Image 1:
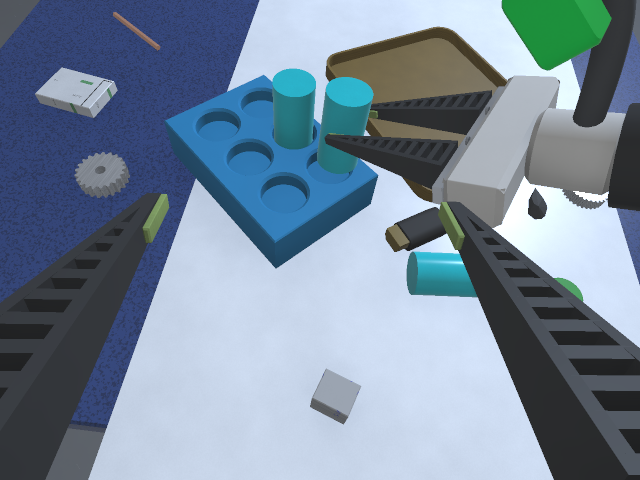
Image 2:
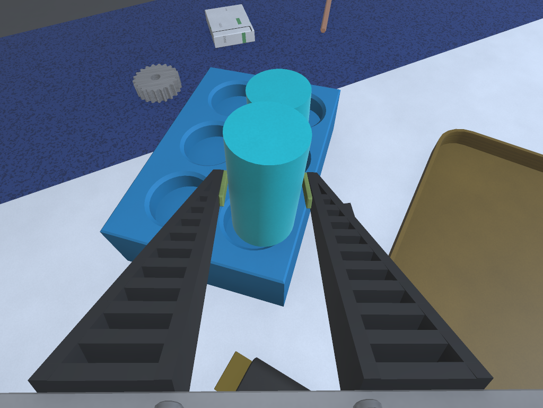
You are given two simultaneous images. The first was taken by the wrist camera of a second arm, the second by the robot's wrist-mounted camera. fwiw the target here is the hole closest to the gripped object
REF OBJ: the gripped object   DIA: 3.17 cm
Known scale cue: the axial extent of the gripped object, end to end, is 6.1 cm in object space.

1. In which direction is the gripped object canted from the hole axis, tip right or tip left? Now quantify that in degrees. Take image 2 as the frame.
4° left
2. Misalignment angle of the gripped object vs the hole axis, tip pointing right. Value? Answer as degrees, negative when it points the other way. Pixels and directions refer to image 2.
-4
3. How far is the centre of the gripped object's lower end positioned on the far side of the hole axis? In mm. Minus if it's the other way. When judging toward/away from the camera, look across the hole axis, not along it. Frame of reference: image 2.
-4.7
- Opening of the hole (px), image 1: x=328, y=164
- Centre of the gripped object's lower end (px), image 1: x=337, y=159
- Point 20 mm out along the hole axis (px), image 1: x=331, y=146
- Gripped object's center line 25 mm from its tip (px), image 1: x=341, y=133
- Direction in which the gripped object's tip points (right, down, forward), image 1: [-0.10, 0.57, 0.81]
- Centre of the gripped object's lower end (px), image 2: x=263, y=218
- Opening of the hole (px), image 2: x=255, y=217
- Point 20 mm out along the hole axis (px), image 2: x=252, y=195
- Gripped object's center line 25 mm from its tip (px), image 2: x=264, y=190
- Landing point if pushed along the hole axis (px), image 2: x=263, y=224
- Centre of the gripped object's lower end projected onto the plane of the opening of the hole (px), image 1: x=336, y=163
